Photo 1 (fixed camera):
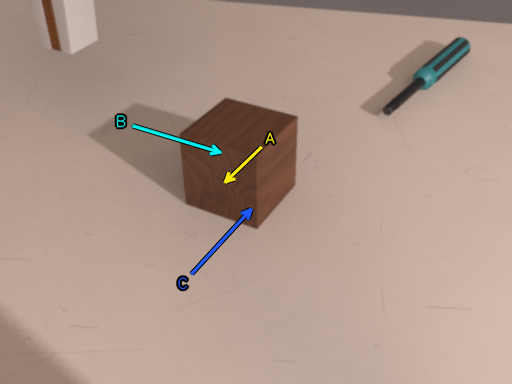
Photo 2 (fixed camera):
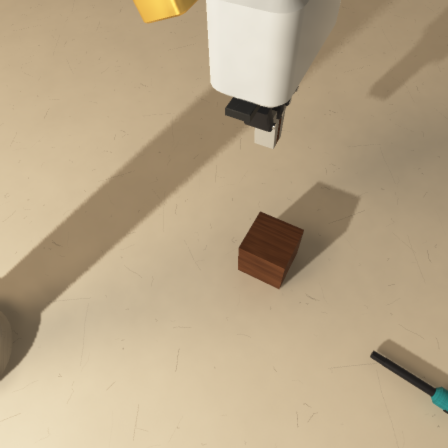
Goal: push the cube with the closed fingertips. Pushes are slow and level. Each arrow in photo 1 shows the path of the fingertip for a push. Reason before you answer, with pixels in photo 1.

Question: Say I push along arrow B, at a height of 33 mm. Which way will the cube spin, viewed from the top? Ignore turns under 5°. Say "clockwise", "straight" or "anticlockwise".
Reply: Center of mass: [240, 161]
Path: [133, 126] to [219, 152]
Looking along the push, its line passes 15 mm right of the center of mass.
Pushing on the right turns it counterclockwise.
Answer: anticlockwise
